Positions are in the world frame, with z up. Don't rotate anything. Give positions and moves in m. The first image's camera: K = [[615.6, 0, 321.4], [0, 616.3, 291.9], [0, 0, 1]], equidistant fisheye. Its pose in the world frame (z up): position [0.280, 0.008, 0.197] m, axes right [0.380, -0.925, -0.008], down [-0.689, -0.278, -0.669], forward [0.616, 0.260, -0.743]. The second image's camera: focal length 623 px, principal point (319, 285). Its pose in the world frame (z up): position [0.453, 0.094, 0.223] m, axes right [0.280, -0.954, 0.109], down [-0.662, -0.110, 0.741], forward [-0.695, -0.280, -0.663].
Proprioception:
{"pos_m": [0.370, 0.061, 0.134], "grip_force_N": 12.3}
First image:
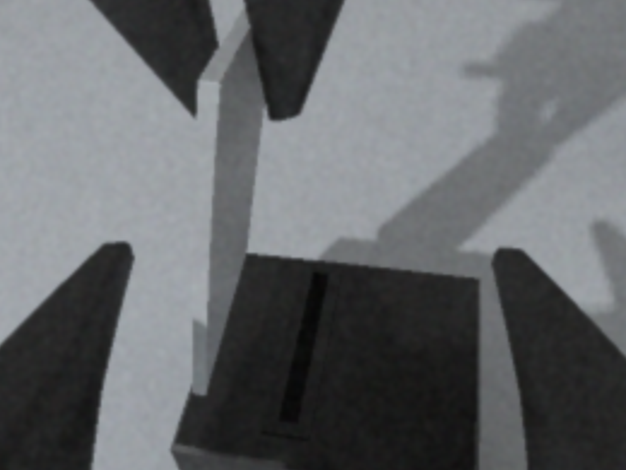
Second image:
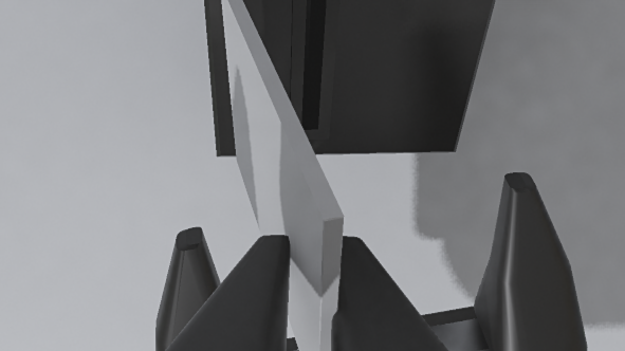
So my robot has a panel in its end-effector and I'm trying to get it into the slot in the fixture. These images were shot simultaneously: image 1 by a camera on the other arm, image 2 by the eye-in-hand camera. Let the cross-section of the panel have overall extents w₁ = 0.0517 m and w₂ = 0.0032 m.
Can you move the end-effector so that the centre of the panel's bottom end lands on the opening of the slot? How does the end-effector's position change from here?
[0.008, -0.021, -0.011]
